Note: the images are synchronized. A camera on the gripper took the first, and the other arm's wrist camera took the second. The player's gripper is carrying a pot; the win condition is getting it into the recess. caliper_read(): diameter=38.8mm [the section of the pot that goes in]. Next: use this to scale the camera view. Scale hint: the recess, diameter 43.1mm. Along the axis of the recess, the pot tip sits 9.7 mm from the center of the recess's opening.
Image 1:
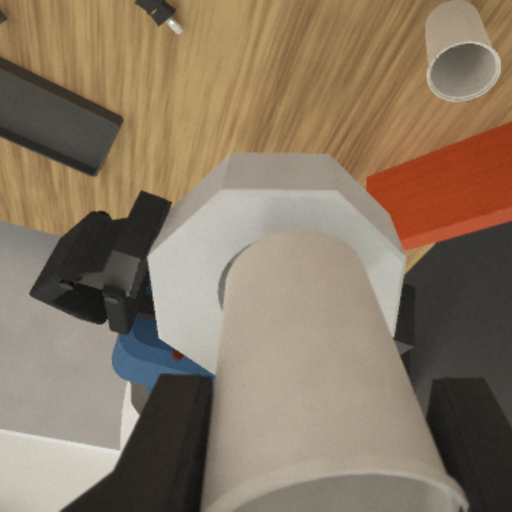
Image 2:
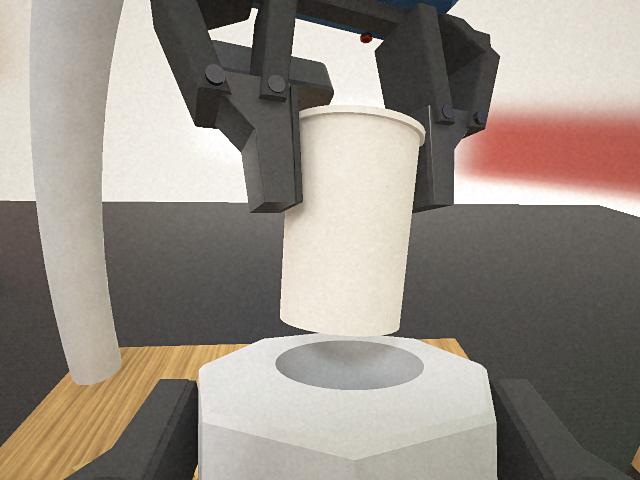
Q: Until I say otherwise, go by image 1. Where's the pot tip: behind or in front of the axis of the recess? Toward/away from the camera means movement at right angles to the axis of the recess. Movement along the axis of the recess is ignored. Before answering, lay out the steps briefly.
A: Image 1: tip at (296, 287), recess at (289, 294)
Image 2: tip at (339, 319), recess at (348, 359)
Let g be the gap along the axis, d the offset away from image 1's camera, and s the offset to the right in image 1
s ≈ 2.2 mm
In image 1 it looks -1.7 mm out along the axis: 0.64 g + 0.76 d - 0.01 s = -1.7
In image 2 it looks 12.4 mm out along the axis: 0.95 g - 0.27 d + 0.15 s = 12.4
Solving: g = 9.7 mm, d = -10.4 mm
=> In front
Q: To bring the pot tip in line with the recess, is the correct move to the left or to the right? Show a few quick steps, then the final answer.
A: Tip at (296, 287), recess at (289, 294)
Gap along the axis ≈ 9.7 mm
Pushed straight in, it lands at (296, 266)
Its miss has a component of 7.3 px to the right
Scale that way ≈ 3.36 px/mm
Offset = 7.3 / 3.36 = 2.2 mm
=> Left
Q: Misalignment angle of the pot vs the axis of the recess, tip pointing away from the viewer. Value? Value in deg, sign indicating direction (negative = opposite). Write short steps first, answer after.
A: Tip at (296, 287)
50 mm back along its center line: (322, 478)
If it were straight, that would be at (303, 471)
The difference has a component of 8.1 px away from the viewer
At about 3.46 px/mm, that's 8.1 / 3.46 = 2.3 mm
Its tail end leans asin(2.3 / 50) = 3° that way, so its tip points toward the viewer
=> -3
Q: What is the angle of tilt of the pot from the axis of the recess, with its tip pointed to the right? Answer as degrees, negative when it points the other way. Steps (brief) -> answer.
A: Tip at (296, 287)
50 mm back along its center line: (322, 478)
If it were straight, that would be at (303, 471)
The difference has a component of 18.7 px to the right
At about 5.6 px/mm, that's 18.7 / 5.6 = 3.3 mm
Its tail end leans asin(3.3 / 50) = 4° that way, so its tip points to the left
=> -4
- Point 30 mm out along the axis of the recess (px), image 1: (290, 376)
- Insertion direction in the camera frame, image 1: [-0.04, -0.44, 0.90]
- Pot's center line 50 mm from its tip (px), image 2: (351, 168)
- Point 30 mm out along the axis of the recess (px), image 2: (348, 258)
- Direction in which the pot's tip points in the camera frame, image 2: [-0.08, 1.00, -0.02]
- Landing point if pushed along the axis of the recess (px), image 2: (339, 349)
